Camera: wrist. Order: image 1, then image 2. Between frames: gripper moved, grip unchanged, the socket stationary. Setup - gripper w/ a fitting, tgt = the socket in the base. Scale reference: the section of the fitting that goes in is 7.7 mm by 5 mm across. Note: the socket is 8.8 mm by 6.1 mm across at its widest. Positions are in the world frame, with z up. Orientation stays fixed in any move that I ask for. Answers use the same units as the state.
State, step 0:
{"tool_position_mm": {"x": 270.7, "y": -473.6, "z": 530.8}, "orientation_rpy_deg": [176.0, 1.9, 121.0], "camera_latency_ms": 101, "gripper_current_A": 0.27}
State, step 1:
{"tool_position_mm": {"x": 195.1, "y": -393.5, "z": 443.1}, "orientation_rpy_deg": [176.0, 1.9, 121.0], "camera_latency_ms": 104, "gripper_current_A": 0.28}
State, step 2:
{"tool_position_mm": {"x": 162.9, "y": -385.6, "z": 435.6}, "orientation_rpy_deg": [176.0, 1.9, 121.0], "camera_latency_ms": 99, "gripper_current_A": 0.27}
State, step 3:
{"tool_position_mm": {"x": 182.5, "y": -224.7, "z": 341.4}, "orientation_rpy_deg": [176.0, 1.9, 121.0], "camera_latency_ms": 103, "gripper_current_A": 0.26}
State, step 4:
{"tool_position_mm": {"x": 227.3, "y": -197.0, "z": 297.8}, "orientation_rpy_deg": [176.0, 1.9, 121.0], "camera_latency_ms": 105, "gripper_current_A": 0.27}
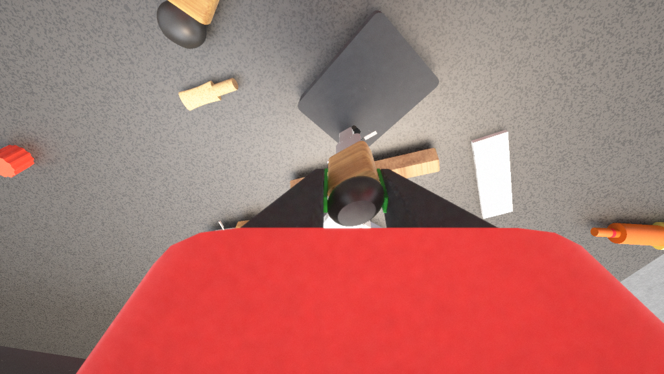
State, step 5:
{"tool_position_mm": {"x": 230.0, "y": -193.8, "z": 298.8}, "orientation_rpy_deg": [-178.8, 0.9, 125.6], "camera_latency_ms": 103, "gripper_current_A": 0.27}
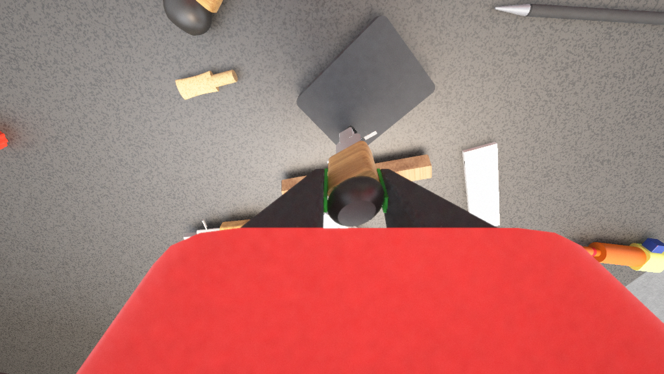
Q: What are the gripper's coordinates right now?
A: {"x": 230.0, "y": -193.8, "z": 298.8}
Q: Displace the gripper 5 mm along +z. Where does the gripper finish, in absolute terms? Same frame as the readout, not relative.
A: {"x": 230.0, "y": -193.8, "z": 303.8}
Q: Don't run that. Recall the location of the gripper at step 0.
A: {"x": 270.7, "y": -473.6, "z": 530.8}
